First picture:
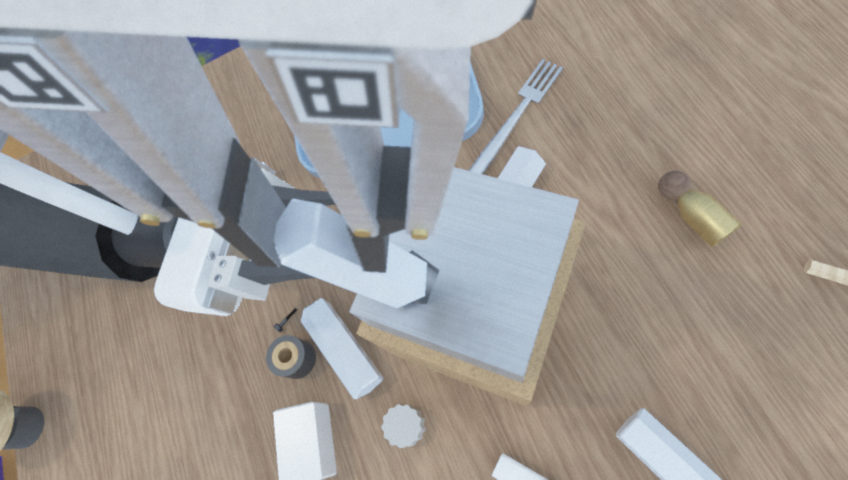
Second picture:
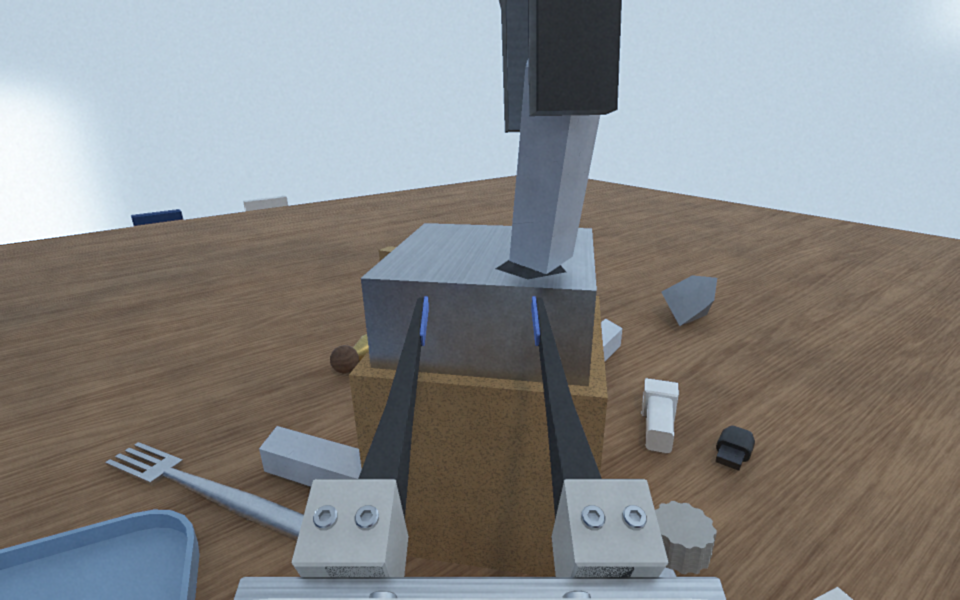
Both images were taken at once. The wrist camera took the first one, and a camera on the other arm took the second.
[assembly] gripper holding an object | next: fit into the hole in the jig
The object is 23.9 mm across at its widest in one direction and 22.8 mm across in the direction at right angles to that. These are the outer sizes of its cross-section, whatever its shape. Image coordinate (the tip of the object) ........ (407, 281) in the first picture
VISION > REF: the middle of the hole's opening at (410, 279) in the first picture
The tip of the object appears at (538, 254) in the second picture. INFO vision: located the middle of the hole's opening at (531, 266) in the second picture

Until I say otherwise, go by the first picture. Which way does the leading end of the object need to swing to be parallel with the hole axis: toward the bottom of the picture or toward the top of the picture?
Up
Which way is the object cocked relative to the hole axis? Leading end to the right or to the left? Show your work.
Leading end at (407, 281)
50 mm back along its center line: (333, 246)
If it were straight, that would be at (378, 244)
The difference has a component of 48.4 px to the left
At about 2.68 px/mm, that's 48.4 / 2.68 = 18.1 mm
Its top leans asin(18.1 / 50) = 21° that way, so its leading end points to the right
Answer: Right
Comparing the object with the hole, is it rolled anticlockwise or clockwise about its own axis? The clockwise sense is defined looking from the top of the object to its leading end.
Anticlockwise
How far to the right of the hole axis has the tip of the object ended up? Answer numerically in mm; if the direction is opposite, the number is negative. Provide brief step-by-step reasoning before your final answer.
Leading end at (407, 281), hole at (410, 279)
Gap along the axis ≈ 4.8 mm
Pushed straight in, it lands at (409, 284)
Its miss has a component of 0.6 px to the left
Scale that way ≈ 2.15 px/mm
Offset = 0.6 / 2.15 = 0.3 mm
Answer: -0.3
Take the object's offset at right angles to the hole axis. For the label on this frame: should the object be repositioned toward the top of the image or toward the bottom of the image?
Top
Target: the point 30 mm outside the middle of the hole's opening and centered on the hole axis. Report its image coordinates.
(395, 258)
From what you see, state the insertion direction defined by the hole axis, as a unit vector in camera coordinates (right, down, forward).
[0.17, 0.34, 0.92]
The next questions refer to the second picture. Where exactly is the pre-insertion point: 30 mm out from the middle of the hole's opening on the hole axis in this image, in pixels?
(533, 186)
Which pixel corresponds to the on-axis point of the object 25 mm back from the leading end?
(546, 196)
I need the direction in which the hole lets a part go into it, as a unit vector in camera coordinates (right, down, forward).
[0.02, 0.92, 0.38]
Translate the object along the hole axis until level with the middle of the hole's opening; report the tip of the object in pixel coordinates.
(538, 266)
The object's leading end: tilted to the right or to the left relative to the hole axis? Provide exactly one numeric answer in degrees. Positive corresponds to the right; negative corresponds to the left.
-5
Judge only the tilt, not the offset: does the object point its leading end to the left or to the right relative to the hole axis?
Left
